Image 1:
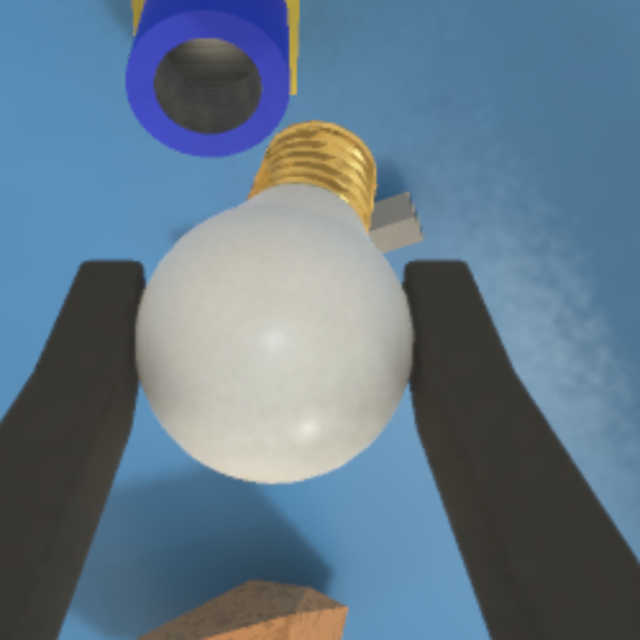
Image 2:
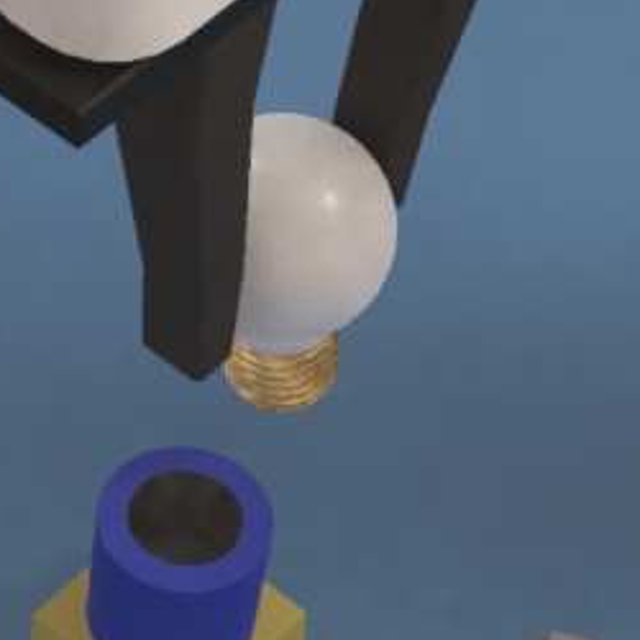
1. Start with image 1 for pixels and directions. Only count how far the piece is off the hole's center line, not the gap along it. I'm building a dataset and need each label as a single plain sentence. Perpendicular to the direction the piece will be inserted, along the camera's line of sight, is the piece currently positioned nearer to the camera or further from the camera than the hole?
It is positioned further from the camera.

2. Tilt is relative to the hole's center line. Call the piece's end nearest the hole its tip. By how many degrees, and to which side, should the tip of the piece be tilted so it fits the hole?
10.6° to the left

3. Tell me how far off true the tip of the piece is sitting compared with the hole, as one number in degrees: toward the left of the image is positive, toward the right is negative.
-10.6°

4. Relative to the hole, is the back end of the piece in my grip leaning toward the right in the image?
No

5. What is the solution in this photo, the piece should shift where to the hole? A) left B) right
A

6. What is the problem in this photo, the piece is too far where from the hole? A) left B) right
B

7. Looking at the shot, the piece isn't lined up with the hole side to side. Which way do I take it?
Left
